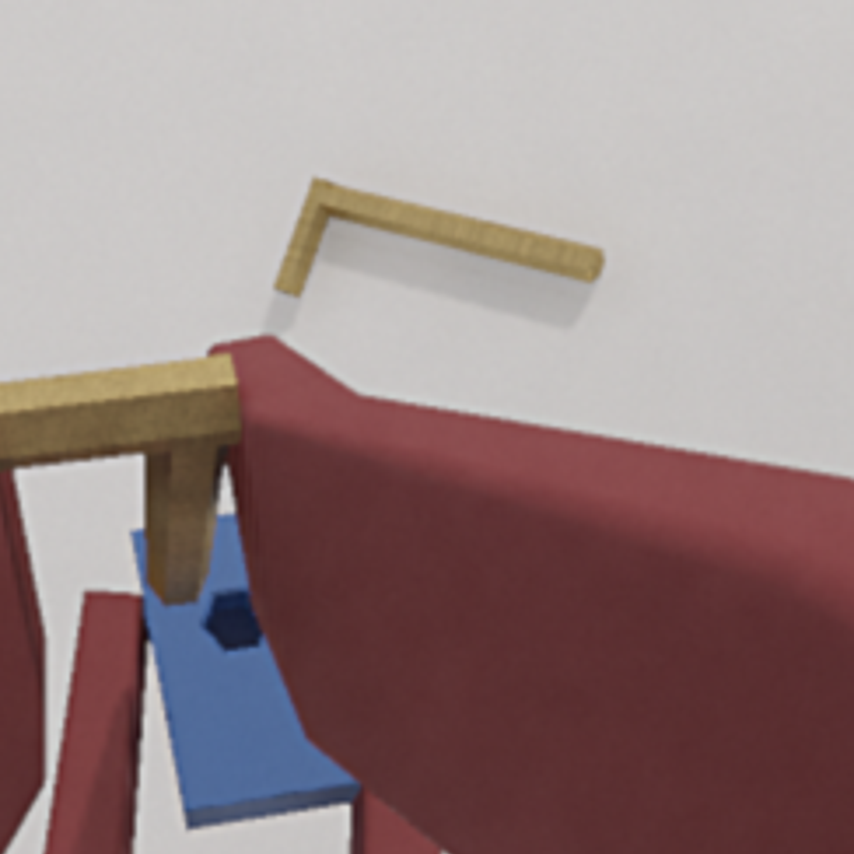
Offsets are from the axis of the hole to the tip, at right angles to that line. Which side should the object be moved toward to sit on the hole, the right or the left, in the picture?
right

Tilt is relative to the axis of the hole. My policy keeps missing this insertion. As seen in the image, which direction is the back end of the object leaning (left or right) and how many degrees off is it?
Right, 2 degrees

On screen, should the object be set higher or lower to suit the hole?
lower

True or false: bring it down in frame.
True

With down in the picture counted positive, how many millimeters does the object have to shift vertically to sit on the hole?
2 mm
